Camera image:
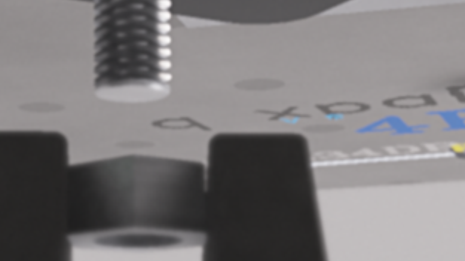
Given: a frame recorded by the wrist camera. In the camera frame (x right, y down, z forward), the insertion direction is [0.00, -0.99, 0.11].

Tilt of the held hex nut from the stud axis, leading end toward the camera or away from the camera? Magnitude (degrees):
Away, 4 deg
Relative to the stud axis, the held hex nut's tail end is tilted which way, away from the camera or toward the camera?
Toward
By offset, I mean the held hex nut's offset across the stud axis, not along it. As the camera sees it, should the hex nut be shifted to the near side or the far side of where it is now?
the far side
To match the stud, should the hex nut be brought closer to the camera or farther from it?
Farther
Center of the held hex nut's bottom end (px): (137, 171)
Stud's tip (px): (131, 94)
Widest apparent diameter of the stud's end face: 75 px
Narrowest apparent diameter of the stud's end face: 17 px
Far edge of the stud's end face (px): (131, 102)
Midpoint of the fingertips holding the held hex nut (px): (137, 201)
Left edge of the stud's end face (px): (94, 94)
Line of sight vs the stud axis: 77 deg
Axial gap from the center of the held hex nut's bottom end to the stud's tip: 8.8 mm
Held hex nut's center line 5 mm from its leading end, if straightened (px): (137, 223)
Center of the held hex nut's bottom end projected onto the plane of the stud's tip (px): (136, 81)
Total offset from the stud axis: 5.4 mm
